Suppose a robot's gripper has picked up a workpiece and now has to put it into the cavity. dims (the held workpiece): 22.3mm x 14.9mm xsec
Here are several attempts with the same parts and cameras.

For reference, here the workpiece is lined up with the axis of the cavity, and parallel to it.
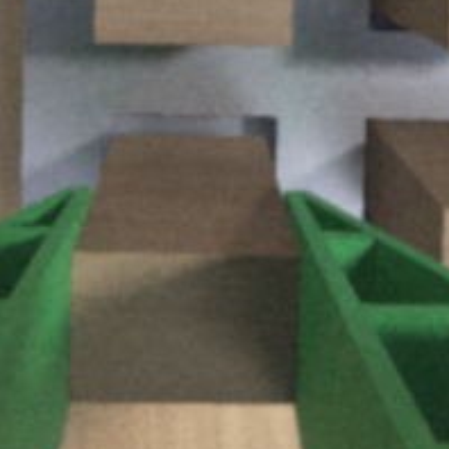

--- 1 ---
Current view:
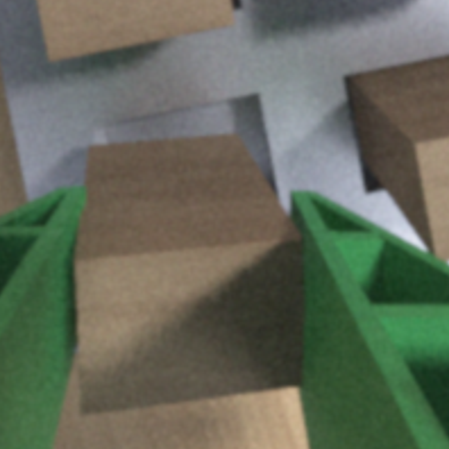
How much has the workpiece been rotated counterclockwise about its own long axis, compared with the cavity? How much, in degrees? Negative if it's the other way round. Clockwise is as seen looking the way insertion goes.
-9
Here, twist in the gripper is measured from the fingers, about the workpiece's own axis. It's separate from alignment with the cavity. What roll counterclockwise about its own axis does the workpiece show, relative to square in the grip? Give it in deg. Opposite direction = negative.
4
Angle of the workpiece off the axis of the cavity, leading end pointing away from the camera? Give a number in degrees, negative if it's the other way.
2
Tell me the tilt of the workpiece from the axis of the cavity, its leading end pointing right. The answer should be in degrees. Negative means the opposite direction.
-7
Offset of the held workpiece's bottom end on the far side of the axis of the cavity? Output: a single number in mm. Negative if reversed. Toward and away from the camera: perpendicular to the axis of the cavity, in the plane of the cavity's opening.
0.8
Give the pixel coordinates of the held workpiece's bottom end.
[165, 188]
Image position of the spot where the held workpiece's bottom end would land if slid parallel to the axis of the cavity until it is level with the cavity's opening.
[167, 173]

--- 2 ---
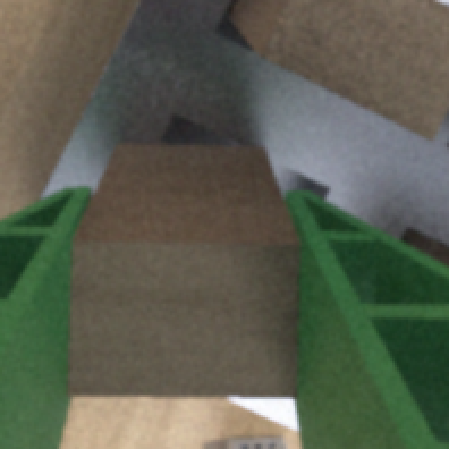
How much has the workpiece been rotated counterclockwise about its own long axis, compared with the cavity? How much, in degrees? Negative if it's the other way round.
25
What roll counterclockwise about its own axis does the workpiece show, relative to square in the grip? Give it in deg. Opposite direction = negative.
0
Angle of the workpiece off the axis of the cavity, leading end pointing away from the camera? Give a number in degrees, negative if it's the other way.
3
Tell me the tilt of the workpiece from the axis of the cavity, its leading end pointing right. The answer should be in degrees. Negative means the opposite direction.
3
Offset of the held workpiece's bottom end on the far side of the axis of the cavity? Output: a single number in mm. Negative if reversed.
-3.5
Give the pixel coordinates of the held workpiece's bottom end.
[189, 194]
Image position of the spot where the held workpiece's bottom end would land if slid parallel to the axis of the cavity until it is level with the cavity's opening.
[189, 192]

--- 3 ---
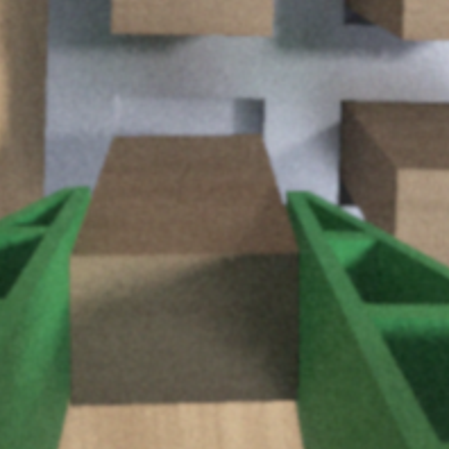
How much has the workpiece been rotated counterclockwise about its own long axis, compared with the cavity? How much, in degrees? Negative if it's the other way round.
2
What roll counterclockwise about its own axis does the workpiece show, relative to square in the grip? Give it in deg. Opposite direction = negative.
2
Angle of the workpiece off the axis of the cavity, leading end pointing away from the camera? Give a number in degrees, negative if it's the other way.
0
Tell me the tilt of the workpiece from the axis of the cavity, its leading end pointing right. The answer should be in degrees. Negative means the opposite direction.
0
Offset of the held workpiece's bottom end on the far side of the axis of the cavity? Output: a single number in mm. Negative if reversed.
-1.9
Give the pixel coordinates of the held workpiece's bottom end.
[188, 183]
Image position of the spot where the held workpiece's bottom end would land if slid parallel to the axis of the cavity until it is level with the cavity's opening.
[189, 140]

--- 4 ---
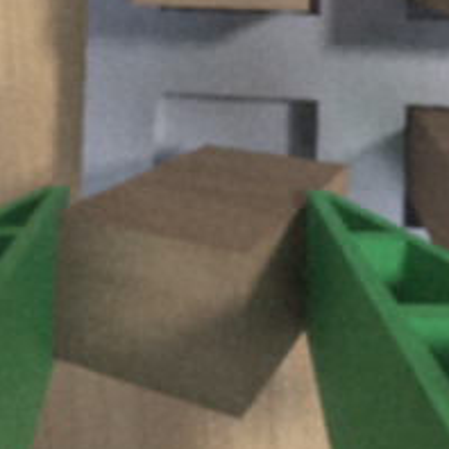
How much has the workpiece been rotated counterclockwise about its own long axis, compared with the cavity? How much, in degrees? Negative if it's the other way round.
0
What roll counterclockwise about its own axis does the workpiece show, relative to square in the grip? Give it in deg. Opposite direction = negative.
-1
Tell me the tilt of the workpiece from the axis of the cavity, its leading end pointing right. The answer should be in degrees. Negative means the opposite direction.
18
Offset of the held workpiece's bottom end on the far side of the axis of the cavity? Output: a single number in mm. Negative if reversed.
2.5
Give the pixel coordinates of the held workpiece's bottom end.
[273, 205]
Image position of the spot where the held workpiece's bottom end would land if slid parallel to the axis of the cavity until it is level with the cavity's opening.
[276, 182]

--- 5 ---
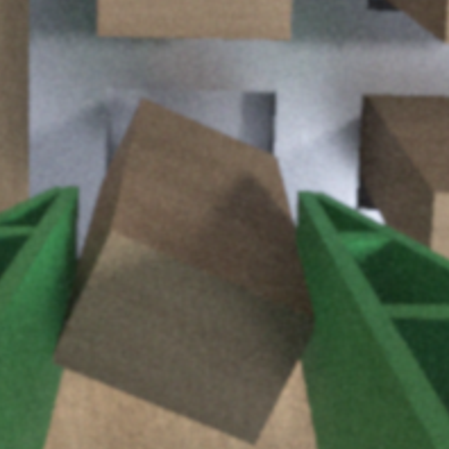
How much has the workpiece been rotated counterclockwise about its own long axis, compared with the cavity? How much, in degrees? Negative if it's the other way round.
-23
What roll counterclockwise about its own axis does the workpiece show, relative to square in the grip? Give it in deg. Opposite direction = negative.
-23
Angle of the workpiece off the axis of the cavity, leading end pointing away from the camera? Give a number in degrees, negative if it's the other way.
0
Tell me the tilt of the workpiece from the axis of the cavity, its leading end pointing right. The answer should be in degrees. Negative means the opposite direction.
0
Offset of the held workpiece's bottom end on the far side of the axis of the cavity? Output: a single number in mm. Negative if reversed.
0.3
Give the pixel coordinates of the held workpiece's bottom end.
[189, 170]
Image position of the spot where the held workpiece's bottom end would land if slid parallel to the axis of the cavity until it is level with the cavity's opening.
[189, 150]

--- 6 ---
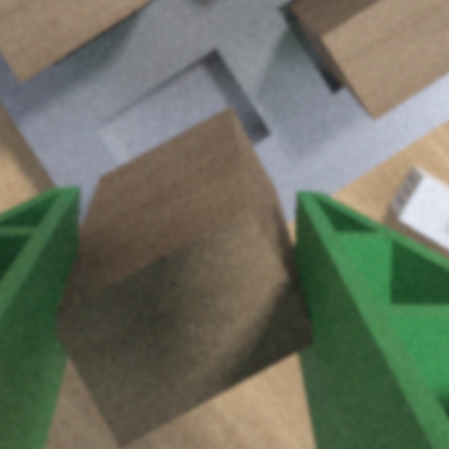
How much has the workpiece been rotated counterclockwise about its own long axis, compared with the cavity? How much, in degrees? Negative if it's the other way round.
-4
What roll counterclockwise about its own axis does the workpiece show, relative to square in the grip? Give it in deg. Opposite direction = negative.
30
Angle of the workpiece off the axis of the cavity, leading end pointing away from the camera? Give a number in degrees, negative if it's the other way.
0
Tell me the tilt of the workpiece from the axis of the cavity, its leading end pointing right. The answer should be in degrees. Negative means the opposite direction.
0
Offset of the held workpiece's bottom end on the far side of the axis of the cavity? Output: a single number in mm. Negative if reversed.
0.1
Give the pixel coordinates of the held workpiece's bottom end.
[188, 183]
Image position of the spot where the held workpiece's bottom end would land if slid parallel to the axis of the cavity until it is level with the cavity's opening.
[190, 130]

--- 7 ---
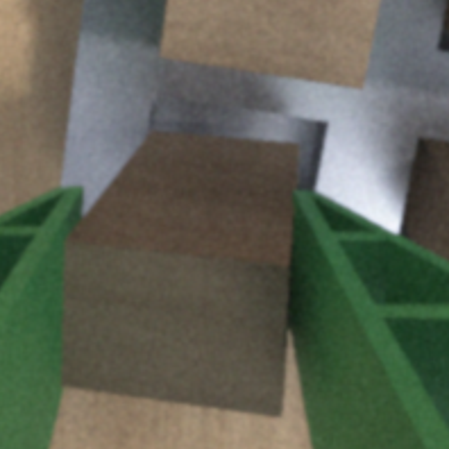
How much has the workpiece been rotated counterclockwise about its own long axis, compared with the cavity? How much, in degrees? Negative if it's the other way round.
7
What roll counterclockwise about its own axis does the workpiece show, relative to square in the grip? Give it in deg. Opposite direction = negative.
-1
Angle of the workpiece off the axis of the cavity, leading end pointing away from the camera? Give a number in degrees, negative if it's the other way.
7
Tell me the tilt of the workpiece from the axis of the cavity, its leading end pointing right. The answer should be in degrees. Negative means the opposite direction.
6
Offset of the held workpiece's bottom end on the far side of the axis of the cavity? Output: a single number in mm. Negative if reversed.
1.6
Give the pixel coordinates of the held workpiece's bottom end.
[222, 185]
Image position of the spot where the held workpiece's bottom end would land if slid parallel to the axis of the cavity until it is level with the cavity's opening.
[223, 176]
